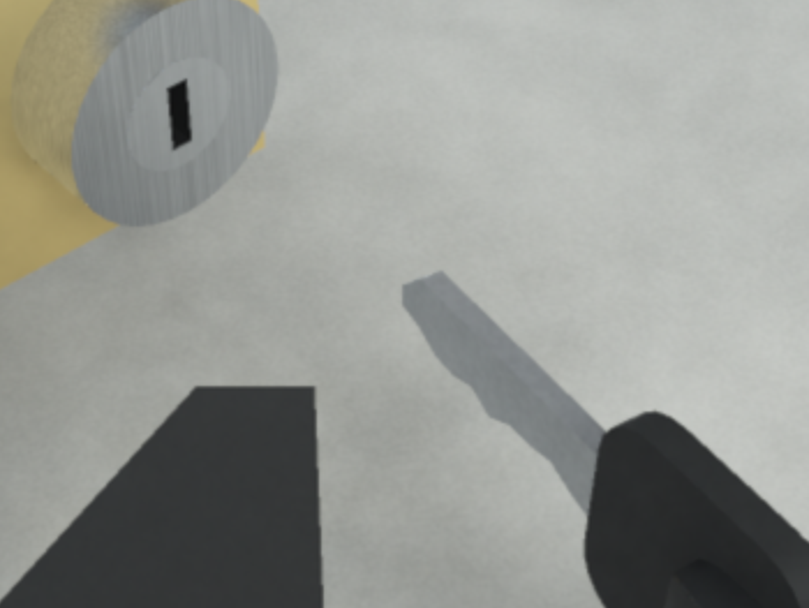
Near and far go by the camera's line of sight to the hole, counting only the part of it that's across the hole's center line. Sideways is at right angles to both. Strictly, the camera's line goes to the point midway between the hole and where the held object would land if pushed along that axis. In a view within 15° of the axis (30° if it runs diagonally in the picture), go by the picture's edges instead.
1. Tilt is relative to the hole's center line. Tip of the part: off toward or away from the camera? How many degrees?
Away, 7°
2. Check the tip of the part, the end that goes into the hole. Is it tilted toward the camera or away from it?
Away from it
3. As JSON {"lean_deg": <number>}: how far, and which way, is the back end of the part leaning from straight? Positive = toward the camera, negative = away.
{"lean_deg": 7}
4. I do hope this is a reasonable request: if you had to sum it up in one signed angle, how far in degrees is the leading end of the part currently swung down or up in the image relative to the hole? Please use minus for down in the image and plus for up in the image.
+7°
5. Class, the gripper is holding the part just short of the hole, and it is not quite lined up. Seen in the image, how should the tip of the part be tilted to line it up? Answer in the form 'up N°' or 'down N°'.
down 7°
